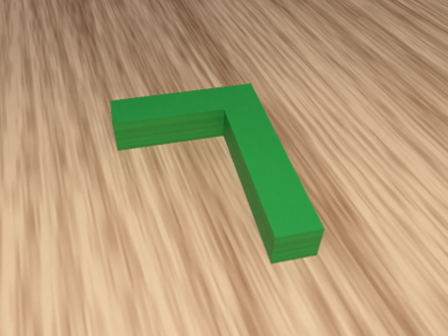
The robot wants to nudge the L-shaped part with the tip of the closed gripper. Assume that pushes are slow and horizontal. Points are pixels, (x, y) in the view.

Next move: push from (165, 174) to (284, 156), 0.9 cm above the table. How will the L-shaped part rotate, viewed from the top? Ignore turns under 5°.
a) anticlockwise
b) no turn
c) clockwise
a
